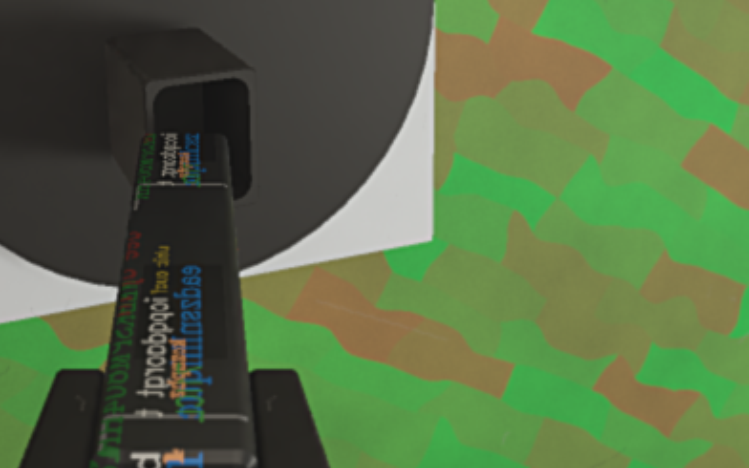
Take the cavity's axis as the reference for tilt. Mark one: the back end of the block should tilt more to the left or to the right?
right
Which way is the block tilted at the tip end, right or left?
Right
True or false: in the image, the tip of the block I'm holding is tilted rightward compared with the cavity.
True
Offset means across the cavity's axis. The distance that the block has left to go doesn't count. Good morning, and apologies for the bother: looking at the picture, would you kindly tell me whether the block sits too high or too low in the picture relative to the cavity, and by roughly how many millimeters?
Too low, by 5 mm
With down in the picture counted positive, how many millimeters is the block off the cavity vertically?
5 mm
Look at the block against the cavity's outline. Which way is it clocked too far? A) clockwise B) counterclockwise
A
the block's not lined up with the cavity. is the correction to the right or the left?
to the right
